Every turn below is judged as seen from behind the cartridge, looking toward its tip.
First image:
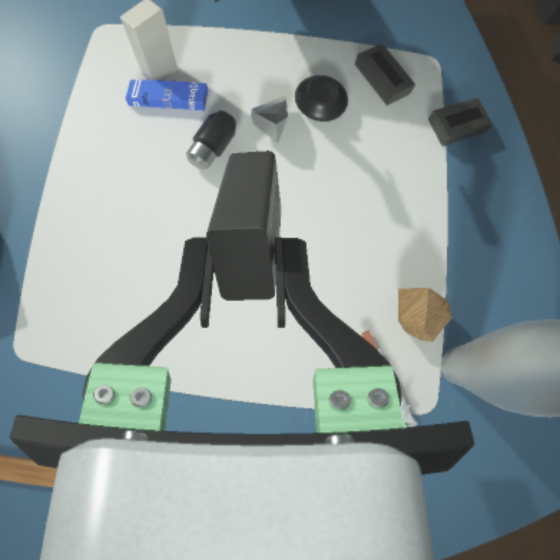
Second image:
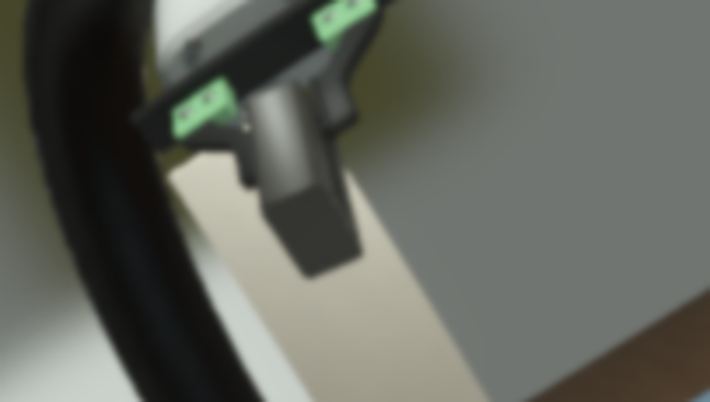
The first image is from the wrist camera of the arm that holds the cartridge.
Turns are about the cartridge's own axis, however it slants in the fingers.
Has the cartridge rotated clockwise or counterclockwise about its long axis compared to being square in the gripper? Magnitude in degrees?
counterclockwise, 7.1 degrees
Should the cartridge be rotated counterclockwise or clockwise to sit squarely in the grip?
clockwise
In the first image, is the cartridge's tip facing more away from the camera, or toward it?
away
